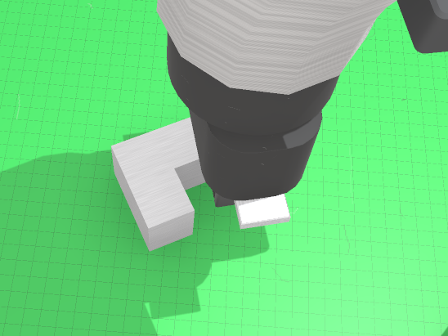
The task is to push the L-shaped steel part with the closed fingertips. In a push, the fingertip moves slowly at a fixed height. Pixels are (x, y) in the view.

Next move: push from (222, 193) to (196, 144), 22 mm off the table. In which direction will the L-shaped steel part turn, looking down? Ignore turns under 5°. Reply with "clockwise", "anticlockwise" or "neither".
anticlockwise
